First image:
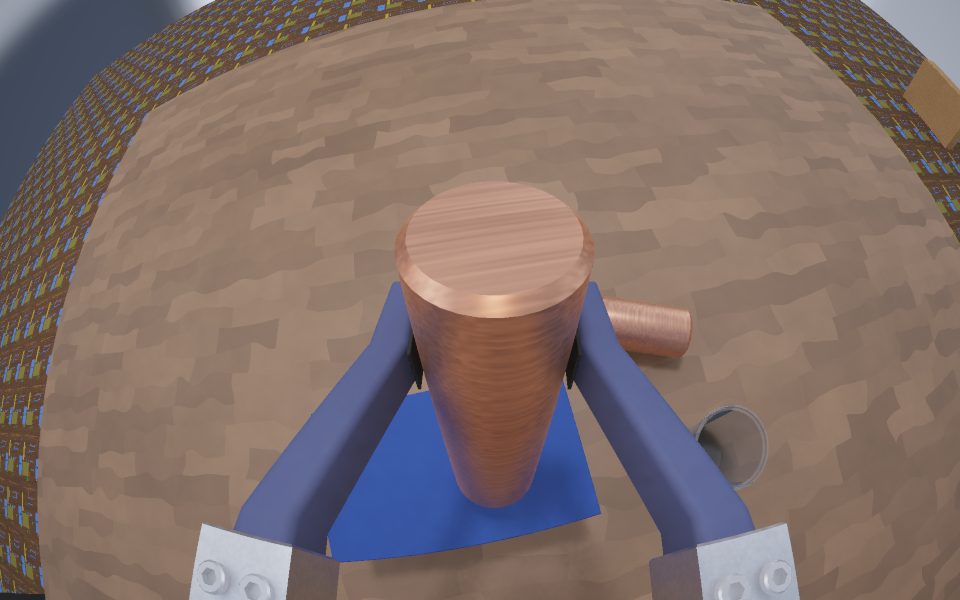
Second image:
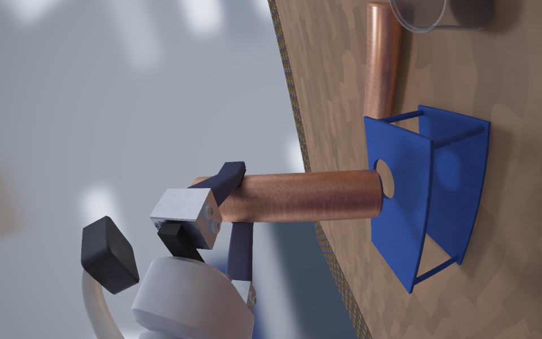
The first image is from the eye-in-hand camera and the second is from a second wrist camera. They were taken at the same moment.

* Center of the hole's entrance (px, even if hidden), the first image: [477, 431]
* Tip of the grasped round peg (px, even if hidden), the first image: [494, 472]
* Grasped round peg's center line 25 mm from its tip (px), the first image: [494, 451]
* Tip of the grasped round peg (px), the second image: [377, 193]
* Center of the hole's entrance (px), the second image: [383, 179]
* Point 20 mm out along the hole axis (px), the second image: [359, 187]
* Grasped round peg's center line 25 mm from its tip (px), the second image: [338, 195]
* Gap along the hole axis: 16 mm
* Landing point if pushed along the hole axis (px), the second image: [398, 185]
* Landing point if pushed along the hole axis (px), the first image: [497, 473]
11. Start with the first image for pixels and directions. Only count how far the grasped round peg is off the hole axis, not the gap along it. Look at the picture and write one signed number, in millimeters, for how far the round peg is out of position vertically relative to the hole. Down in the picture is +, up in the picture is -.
+19 mm
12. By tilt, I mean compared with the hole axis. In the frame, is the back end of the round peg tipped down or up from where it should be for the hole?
up
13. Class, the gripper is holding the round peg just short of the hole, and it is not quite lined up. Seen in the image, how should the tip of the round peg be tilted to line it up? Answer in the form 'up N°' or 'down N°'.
up 15°
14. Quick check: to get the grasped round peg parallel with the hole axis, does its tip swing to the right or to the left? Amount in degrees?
4° right
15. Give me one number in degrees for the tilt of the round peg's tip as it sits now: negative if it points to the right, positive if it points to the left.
+4°
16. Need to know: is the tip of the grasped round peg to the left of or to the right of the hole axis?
Right
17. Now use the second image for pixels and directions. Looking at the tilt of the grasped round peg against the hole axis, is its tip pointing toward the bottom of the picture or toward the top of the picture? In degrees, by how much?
14° down
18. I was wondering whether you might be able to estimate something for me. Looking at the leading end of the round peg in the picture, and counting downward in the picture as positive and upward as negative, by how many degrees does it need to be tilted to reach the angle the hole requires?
-14°
